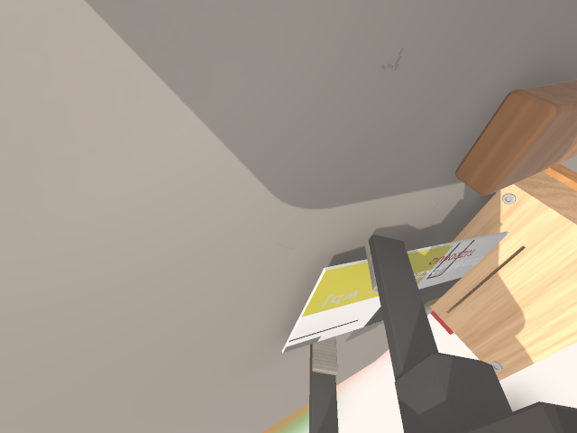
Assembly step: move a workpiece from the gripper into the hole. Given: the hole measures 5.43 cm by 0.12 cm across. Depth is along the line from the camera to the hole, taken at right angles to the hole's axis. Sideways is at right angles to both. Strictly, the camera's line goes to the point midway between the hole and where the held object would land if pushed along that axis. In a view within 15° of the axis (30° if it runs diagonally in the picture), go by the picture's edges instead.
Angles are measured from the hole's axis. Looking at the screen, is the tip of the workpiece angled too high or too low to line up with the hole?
Too low

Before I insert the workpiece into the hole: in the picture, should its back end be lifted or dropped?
Dropped

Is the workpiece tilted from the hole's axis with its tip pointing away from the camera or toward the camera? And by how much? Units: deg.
2° toward

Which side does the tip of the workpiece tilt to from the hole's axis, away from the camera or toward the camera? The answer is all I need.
Toward

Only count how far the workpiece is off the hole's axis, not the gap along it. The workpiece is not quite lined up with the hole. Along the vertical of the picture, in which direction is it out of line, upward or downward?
Upward

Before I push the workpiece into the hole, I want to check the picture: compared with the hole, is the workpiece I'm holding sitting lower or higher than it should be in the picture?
higher

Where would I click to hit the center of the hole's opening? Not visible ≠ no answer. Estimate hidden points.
[480, 284]

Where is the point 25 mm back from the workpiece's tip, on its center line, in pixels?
[427, 283]

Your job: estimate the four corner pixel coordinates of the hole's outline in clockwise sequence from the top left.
[447, 311], [520, 247], [523, 249], [449, 312]

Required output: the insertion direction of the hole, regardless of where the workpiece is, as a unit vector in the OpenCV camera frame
[0.83, -0.21, 0.51]

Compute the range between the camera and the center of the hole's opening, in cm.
17.0 cm

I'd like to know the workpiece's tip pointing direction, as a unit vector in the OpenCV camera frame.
[0.90, -0.10, 0.42]

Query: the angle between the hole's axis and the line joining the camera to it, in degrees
33

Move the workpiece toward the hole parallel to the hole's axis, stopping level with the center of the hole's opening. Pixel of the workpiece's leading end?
[477, 266]

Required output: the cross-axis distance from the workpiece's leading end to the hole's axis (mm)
8.9
